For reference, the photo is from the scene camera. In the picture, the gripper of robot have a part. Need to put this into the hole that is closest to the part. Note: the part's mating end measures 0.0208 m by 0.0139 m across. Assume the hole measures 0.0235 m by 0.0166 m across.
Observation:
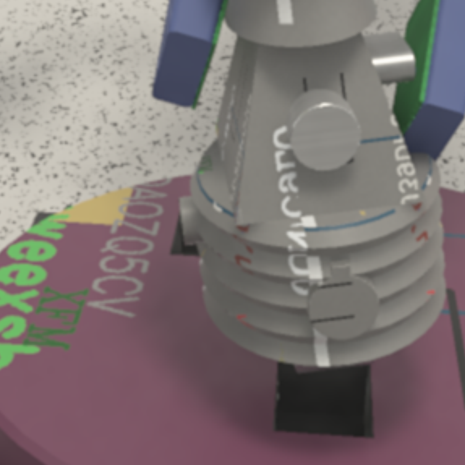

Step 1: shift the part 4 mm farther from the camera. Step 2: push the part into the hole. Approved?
Not yet. That move goes the wrong way. Swing the part's tail end 8 degrees right, pivoting on its tip. Turn it 9 degrees clockwise, as seen from its tail end. Shift the part 4 mm closer to the camera. Then slide it straight in.

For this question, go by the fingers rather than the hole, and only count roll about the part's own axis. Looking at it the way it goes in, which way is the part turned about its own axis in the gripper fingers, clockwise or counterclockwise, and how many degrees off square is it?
8° counterclockwise

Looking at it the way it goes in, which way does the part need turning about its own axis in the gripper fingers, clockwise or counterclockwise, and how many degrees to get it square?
8° clockwise

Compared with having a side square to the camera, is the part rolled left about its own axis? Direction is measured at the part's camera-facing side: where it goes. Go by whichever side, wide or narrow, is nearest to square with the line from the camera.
no
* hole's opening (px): (323, 396)
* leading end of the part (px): (327, 340)
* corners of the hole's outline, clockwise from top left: (279, 358), (368, 364), (371, 437), (275, 430)
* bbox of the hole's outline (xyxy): [275, 358, 371, 437]
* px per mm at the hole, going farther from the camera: 3.0
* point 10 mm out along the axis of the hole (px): (327, 348)
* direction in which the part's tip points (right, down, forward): [0.10, 0.92, 0.38]
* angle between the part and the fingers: 57 degrees
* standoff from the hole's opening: 9 mm
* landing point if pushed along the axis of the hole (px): (323, 384)
